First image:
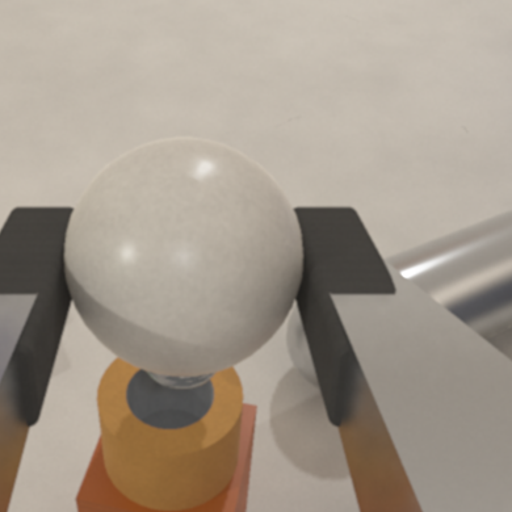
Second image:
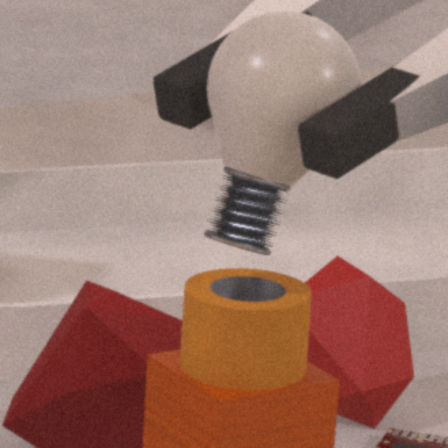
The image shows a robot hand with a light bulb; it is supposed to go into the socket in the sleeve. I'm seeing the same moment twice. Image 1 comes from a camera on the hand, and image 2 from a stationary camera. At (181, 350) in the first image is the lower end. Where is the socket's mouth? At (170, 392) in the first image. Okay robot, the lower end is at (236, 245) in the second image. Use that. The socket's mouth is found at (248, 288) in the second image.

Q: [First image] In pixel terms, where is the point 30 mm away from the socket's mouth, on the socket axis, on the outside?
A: (167, 257)
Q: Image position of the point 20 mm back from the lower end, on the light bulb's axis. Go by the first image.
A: (182, 296)
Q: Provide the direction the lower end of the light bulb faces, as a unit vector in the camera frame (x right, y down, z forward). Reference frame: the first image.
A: [-0.01, 0.47, 0.88]
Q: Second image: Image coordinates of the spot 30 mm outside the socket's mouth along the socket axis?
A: (257, 139)
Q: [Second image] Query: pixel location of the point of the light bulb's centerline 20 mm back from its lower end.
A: (267, 145)
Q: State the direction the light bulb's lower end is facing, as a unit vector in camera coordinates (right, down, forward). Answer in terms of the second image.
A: [-0.29, 0.95, 0.07]
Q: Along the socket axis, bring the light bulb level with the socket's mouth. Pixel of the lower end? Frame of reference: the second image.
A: (234, 288)
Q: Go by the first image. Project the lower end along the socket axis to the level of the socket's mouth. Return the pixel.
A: (181, 384)
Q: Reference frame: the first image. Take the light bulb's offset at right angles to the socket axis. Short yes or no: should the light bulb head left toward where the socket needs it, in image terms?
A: Yes
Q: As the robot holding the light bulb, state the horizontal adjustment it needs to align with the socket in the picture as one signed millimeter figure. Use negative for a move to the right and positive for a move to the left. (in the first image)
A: +2.0 mm
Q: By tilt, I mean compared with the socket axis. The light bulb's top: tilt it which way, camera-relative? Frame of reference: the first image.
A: Away from the camera.
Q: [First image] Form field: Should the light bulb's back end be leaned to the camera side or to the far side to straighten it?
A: The back end should be leaned 20° to the far side.
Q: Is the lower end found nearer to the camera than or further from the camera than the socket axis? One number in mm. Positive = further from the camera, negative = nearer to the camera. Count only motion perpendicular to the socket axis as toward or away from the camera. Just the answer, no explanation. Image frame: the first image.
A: 1.8
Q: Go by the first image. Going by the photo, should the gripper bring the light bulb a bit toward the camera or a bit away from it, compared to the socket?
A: A bit toward the camera, 1.8 mm.
